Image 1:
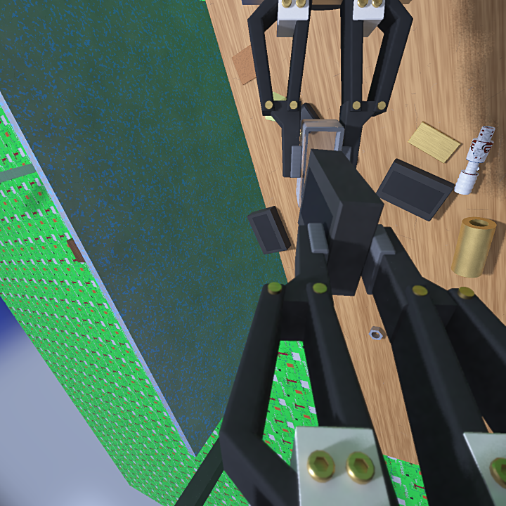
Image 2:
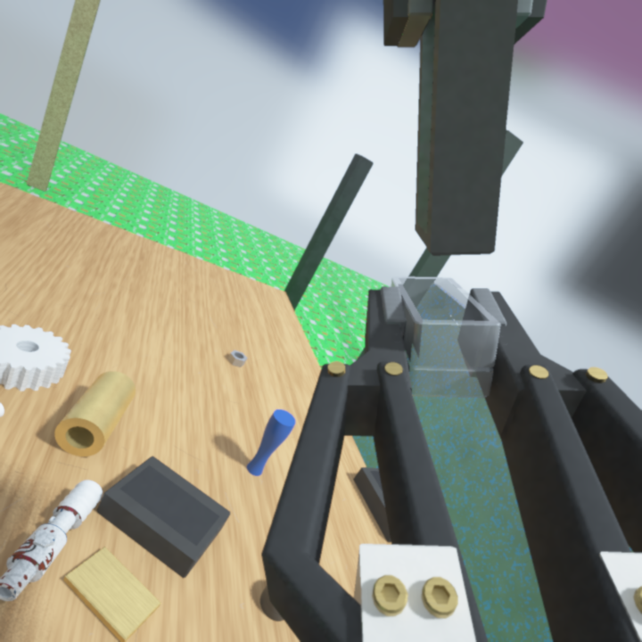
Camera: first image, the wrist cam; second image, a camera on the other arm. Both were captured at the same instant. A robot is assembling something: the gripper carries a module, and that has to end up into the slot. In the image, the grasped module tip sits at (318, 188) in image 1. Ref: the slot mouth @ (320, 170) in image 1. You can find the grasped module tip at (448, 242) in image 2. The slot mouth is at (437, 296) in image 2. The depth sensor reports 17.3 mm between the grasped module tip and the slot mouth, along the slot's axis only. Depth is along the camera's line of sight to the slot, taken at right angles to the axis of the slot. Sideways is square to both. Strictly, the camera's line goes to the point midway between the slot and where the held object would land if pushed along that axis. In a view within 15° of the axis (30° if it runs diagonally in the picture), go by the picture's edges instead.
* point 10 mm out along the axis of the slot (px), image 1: (322, 176)
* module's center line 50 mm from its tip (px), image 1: (336, 228)
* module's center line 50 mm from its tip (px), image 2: (457, 71)
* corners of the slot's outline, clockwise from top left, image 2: (398, 278), (447, 278), (490, 321), (422, 319)
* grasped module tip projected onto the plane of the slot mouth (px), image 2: (442, 292)
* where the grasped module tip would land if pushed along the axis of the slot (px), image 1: (314, 178)
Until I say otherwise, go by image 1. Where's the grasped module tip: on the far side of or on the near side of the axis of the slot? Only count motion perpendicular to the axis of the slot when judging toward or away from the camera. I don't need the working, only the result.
far side
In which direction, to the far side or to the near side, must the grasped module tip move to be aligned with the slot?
near side
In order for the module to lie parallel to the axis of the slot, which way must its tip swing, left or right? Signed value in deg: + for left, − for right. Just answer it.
-3
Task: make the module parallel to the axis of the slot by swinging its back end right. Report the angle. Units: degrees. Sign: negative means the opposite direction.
-3
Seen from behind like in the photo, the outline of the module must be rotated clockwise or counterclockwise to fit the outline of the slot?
counterclockwise
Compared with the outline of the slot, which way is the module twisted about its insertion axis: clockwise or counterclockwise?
It's twisted clockwise.
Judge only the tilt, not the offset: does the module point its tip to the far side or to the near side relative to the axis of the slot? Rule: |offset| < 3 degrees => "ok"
ok
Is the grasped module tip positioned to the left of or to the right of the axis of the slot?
left
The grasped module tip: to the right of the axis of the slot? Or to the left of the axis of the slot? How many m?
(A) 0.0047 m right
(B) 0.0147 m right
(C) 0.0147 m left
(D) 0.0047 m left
D
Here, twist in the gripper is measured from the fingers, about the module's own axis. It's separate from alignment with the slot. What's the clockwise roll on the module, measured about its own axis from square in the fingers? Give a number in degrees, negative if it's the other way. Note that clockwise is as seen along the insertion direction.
+5
